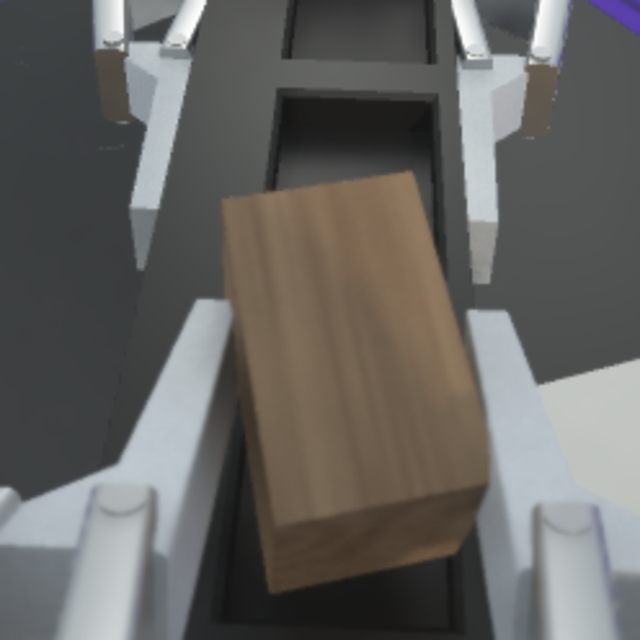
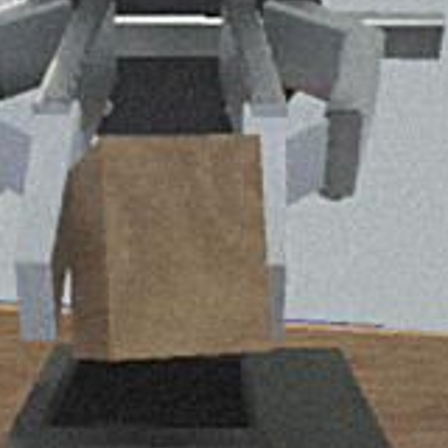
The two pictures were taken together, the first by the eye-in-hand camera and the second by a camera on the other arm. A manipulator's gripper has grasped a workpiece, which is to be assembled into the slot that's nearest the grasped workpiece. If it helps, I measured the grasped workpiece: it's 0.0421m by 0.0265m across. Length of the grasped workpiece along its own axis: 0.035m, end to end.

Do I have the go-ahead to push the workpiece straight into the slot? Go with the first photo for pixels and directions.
Not yet. Tilt the workpiece's tail end 3° left and 13° away from the camera, pivoting on its leading end. Twist it 15° clockwise, as seen from its tail end. Then push it straight in.
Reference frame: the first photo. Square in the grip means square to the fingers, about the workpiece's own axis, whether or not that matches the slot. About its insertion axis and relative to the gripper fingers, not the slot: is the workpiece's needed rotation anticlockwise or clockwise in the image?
clockwise
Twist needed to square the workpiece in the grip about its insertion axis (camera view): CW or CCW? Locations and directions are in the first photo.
CW
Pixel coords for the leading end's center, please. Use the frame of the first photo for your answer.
(333, 424)
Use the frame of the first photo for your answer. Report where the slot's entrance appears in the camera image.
(343, 456)
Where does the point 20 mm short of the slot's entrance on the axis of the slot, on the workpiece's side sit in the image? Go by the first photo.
(346, 381)
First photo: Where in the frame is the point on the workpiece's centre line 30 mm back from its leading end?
(348, 346)
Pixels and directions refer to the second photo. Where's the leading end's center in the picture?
(164, 354)
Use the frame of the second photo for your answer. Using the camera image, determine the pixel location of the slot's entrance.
(154, 385)
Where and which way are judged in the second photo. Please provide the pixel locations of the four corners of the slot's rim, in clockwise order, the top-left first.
(78, 352), (240, 354), (250, 426), (47, 424)
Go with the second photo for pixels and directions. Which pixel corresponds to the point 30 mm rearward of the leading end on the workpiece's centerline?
(156, 185)
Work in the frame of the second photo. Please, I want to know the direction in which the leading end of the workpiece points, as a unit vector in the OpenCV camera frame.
[0.05, 1.00, -0.07]
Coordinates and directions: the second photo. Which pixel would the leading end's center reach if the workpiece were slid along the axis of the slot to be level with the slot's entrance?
(164, 387)
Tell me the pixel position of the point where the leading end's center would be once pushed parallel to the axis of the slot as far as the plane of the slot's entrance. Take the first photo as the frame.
(332, 446)
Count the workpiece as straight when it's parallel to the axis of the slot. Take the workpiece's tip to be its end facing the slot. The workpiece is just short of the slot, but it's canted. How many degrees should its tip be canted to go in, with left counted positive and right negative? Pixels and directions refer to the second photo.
+3°
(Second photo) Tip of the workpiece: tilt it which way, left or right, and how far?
3° to the left
